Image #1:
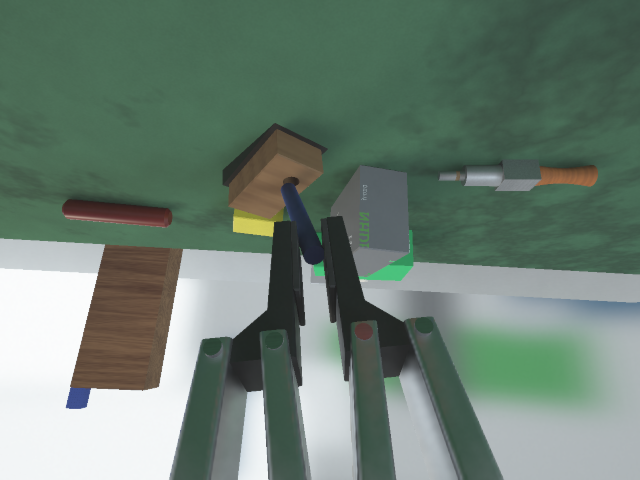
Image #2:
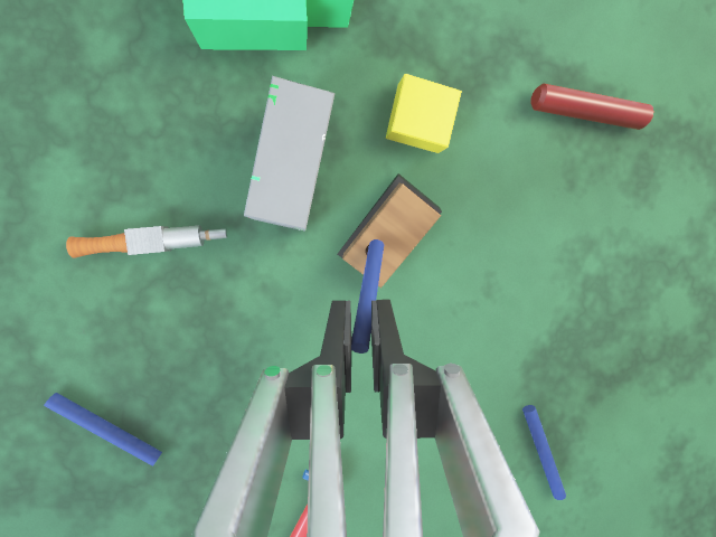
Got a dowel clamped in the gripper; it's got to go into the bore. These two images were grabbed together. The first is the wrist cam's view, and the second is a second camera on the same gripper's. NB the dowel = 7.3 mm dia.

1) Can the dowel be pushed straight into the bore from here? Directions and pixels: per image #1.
Not yet. Tilt the dowel's rear end 7° left and 33° farther from the camera, pivoting on its tip. Move the dowel 1.5 mm right and 3.4 mm closer to the camera. Then guide it straight in.
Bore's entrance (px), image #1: (291, 181)
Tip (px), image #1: (288, 190)
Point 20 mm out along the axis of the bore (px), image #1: (293, 218)
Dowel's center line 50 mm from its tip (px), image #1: (309, 241)
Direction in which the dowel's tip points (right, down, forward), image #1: [-0.22, -0.48, 0.85]
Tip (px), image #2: (376, 244)
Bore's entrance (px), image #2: (373, 250)
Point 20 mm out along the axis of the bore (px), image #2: (375, 259)
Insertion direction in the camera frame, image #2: [-0.01, -0.24, 0.97]
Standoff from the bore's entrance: 2.1 mm
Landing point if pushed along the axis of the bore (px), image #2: (376, 244)
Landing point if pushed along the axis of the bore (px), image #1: (288, 186)
